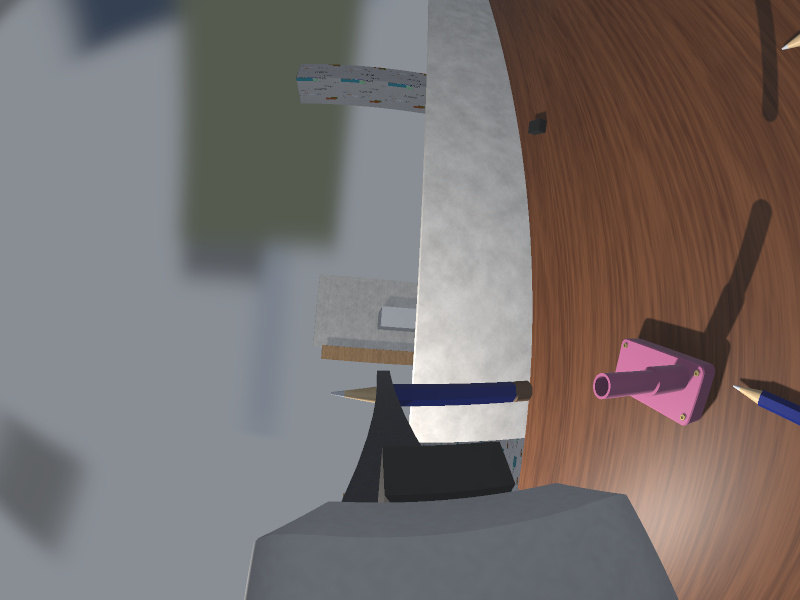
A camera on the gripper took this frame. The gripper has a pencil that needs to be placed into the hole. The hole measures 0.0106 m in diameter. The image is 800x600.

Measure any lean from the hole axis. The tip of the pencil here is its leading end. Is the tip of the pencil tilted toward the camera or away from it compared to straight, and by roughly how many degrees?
Toward the camera, 2°

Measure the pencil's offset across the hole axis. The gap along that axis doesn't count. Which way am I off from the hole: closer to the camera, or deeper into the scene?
Deeper into the scene.

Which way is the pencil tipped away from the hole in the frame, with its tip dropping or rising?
rising
